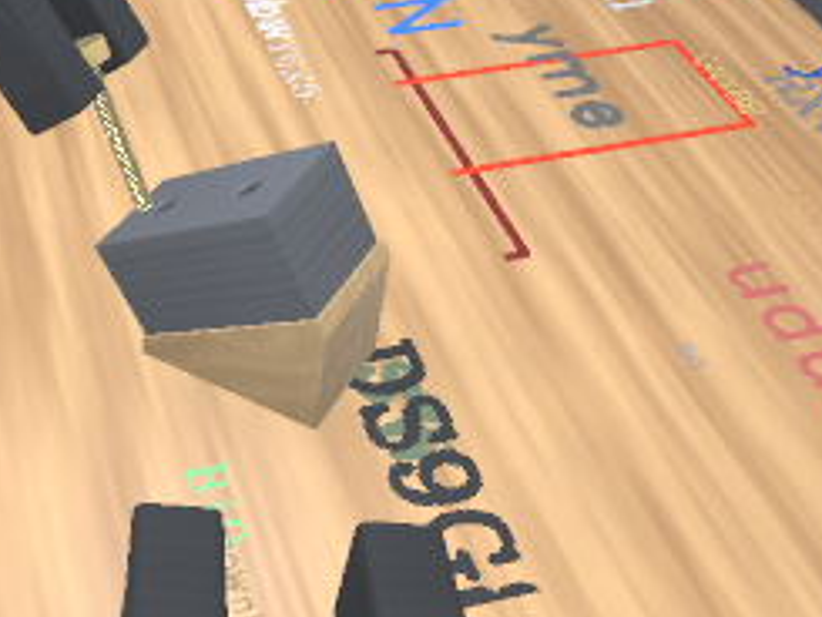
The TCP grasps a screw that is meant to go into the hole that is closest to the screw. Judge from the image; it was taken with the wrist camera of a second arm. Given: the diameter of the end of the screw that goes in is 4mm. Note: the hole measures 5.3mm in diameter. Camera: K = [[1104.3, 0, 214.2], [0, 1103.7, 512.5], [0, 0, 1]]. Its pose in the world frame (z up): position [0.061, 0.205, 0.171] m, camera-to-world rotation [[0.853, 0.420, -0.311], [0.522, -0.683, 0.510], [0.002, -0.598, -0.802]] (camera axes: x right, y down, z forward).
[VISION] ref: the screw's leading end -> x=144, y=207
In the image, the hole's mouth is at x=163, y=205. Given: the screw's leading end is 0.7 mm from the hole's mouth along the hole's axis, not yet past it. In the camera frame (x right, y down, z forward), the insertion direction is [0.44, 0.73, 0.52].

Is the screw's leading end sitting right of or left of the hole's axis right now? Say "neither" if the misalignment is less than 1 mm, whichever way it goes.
Left
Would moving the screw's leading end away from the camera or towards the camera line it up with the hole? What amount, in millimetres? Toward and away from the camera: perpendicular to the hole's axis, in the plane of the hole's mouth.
Unclear from this view: somewhere between 6.0 mm towards and 4.0 mm away. I'd look again from closer, or from another side.
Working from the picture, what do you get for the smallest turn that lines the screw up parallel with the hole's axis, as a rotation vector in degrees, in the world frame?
[3, -6, 2]
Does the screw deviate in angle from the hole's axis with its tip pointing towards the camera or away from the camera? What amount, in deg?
Away, 2 degrees
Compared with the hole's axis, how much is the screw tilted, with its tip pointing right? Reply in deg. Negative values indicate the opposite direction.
-7
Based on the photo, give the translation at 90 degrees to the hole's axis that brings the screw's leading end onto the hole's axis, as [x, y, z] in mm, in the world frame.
[3.8, 0.5, 2.4]
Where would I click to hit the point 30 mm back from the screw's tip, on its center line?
x=86, y=62
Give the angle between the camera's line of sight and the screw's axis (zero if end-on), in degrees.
71 degrees
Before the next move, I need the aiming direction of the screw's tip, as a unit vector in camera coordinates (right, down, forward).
[0.33, 0.76, 0.56]
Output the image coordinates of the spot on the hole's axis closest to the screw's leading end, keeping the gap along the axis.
x=161, y=202
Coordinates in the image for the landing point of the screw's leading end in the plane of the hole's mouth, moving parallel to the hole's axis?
x=146, y=210
